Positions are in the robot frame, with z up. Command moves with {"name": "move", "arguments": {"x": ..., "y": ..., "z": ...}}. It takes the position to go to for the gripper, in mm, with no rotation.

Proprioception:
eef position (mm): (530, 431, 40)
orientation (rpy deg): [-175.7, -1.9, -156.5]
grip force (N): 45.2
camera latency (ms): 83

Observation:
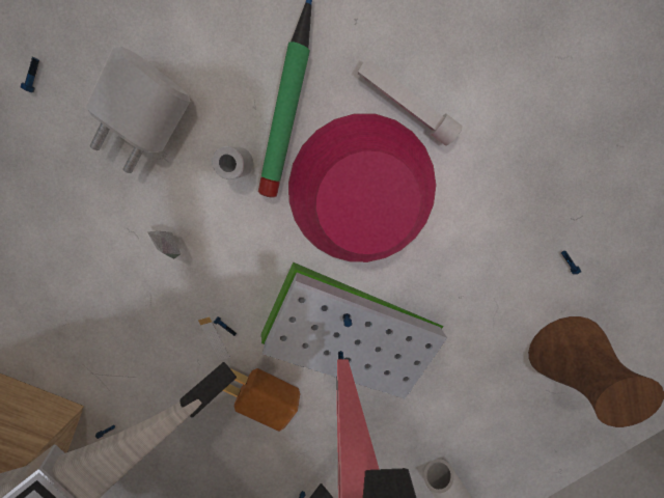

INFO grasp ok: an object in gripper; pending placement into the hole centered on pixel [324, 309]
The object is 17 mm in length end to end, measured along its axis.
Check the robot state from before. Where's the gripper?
(530, 431, 40)
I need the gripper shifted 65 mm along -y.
{"name": "move", "arguments": {"x": 530, "y": 366, "z": 40}}
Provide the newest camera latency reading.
83 ms
